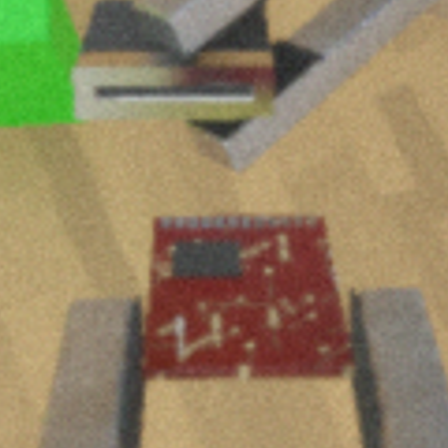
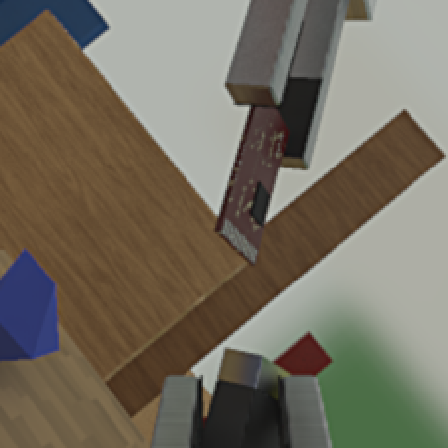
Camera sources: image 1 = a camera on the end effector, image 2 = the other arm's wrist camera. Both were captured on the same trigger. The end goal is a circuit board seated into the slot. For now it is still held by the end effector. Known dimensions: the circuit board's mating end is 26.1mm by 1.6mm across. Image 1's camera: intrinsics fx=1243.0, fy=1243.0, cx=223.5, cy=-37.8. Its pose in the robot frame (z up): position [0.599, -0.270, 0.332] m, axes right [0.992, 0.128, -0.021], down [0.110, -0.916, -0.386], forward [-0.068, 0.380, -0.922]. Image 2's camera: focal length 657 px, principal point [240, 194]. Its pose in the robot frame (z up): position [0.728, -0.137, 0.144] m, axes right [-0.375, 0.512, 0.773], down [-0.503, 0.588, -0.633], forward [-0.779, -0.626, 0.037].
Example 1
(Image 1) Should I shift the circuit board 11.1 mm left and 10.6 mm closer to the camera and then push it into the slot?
Yes. It's already straight, so go ahead.

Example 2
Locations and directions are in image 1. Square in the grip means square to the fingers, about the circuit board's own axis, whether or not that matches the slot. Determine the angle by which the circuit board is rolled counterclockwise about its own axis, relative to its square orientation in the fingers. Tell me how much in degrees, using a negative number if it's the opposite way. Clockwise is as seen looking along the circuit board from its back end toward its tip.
-2.3

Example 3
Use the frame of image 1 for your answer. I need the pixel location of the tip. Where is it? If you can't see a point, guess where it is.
[238, 219]

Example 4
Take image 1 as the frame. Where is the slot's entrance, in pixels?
[173, 93]

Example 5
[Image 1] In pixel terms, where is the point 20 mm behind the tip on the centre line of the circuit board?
[243, 286]

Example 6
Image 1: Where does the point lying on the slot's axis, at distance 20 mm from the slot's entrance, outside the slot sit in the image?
[169, 141]

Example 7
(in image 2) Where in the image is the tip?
[235, 249]

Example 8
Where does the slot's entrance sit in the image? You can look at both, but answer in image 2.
[264, 365]

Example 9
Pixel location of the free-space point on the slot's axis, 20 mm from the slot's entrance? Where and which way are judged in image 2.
[283, 287]

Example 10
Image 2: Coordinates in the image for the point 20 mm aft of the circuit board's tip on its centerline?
[255, 177]

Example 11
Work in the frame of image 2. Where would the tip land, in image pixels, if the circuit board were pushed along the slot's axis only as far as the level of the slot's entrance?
[209, 347]

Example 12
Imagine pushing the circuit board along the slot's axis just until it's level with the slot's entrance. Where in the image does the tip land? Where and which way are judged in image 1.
[236, 151]
